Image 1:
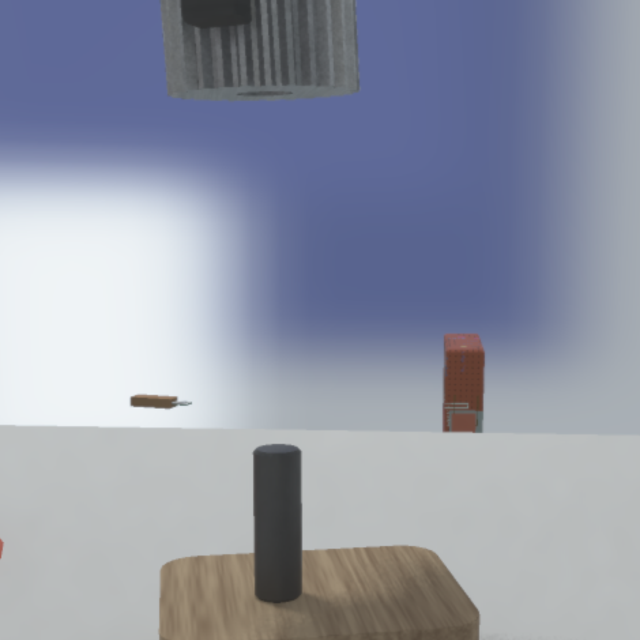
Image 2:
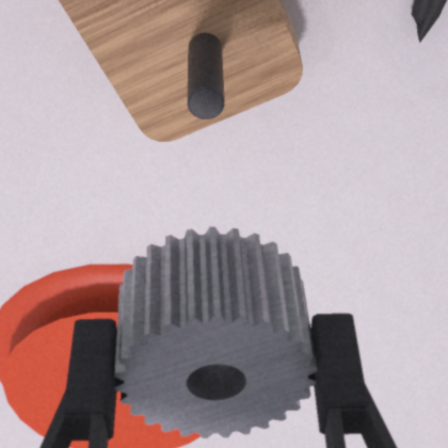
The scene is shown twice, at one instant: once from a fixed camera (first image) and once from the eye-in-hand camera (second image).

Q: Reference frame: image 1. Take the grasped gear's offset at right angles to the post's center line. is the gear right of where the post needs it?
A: no
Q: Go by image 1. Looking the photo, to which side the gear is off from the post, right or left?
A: Left
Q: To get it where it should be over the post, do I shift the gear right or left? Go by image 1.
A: right
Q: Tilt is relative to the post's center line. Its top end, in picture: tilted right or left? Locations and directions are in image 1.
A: left
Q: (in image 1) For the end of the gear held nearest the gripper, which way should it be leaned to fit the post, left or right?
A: right
